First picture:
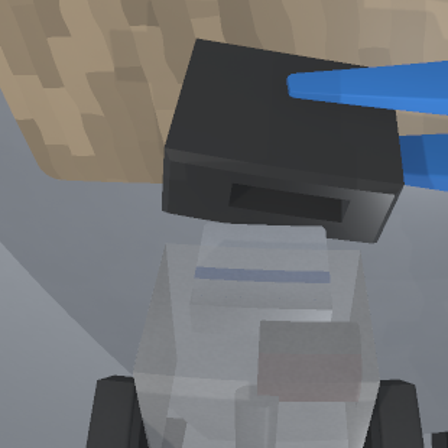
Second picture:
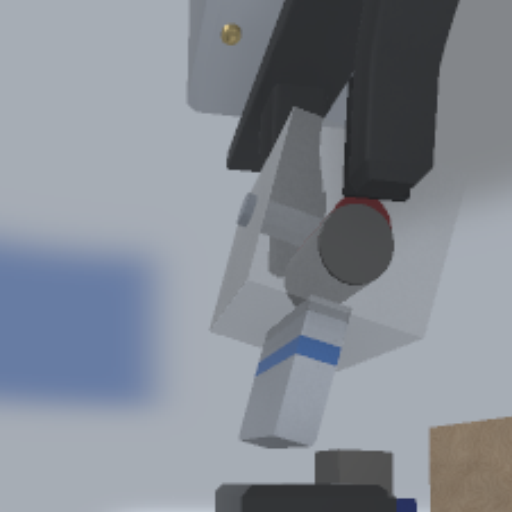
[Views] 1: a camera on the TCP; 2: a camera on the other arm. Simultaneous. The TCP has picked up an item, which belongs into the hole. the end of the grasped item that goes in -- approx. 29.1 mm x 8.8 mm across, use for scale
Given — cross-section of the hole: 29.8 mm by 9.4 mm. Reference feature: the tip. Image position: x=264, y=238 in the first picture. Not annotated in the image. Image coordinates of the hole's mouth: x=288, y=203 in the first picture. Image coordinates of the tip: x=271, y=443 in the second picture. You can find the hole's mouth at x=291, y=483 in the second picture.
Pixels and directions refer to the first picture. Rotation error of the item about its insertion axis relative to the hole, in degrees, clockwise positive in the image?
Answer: -8

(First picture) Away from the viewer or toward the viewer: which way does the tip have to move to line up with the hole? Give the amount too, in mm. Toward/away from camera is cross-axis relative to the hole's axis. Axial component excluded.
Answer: toward, 3 mm

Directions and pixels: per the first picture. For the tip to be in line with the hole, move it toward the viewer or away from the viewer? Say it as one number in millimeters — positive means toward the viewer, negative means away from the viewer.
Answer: 3

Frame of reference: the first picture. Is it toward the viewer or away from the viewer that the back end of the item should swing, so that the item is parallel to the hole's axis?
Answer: away

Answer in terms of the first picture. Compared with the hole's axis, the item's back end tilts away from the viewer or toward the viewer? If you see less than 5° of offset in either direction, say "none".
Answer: toward

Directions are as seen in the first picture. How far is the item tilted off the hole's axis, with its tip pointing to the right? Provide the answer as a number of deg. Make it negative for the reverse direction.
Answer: -2

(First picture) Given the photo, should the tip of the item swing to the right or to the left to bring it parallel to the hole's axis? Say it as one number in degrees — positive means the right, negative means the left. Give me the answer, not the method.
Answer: 2
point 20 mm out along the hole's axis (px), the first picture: x=283, y=269
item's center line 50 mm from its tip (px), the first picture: x=256, y=403
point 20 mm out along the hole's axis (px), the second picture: x=291, y=392
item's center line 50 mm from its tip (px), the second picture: x=329, y=230
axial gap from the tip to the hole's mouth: 9 mm
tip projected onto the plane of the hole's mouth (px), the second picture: x=271, y=483
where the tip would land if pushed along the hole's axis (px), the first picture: x=267, y=209
